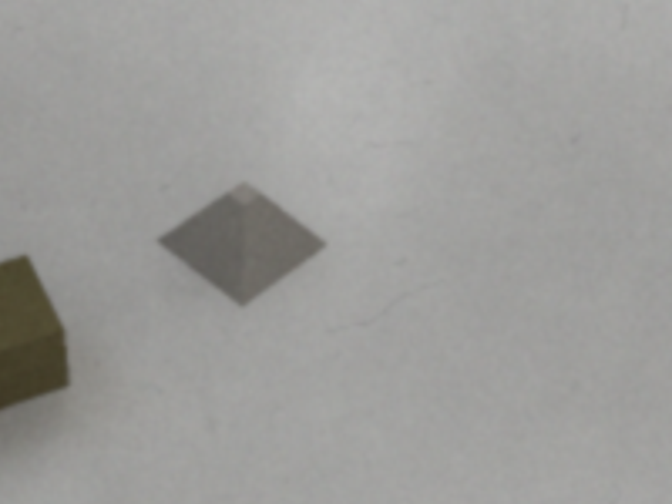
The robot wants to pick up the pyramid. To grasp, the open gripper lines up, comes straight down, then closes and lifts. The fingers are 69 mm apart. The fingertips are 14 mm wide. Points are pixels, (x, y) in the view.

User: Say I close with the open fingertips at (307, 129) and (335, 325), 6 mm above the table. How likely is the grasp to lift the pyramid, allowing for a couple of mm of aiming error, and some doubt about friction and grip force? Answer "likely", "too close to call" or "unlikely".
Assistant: unlikely
